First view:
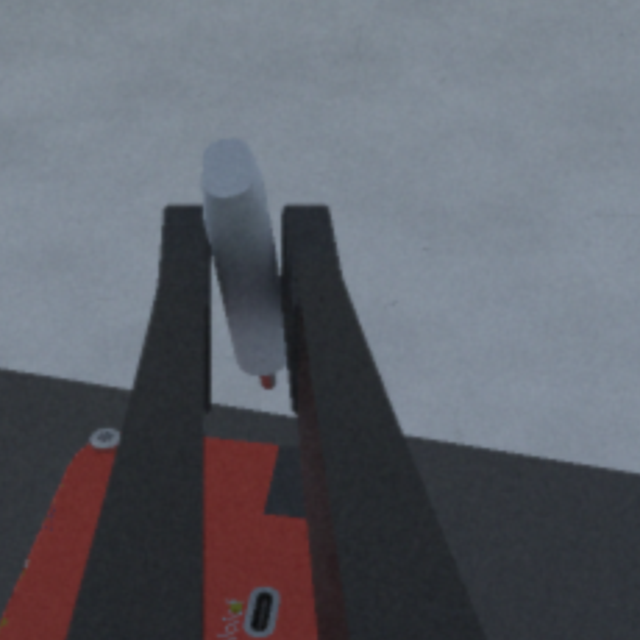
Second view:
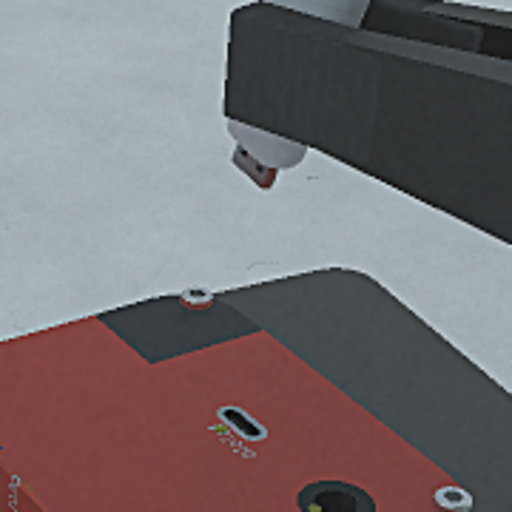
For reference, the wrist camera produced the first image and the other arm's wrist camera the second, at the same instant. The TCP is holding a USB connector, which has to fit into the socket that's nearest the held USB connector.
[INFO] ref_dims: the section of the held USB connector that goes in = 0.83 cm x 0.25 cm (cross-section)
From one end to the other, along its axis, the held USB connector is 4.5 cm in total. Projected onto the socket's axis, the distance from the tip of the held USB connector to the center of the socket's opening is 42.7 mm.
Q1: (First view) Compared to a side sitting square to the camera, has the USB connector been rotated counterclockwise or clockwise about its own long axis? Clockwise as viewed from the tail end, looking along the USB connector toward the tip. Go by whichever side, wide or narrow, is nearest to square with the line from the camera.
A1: clockwise
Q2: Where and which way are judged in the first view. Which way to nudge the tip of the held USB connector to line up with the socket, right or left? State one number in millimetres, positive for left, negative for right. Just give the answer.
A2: 1.4
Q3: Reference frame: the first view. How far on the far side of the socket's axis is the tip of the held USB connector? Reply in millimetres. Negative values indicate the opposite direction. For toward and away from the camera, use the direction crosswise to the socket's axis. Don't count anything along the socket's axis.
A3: 6.2
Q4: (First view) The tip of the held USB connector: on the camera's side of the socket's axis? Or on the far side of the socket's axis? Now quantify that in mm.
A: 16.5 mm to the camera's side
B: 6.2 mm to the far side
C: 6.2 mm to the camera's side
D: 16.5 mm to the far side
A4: B
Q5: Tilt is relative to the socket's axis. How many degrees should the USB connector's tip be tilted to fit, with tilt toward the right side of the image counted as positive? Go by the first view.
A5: -6°
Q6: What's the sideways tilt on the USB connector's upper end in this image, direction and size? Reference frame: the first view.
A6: Left, 6°
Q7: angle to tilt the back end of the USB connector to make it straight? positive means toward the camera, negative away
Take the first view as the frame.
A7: -20°
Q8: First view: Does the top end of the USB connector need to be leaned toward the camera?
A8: No
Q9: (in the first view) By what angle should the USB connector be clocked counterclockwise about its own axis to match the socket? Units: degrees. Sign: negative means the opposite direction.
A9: -11
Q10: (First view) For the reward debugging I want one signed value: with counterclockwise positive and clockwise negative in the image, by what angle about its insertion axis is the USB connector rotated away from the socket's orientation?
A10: 11°
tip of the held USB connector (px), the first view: (267, 367)
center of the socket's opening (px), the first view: (262, 611)
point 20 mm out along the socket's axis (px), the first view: (260, 513)
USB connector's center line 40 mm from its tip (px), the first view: (232, 192)
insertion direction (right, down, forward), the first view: [0.03, 0.92, 0.40]
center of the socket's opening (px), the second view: (241, 423)
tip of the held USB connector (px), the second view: (251, 172)
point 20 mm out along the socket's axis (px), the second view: (256, 319)
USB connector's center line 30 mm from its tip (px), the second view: (310, 22)
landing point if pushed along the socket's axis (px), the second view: (221, 403)
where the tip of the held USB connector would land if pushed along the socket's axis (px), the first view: (270, 582)
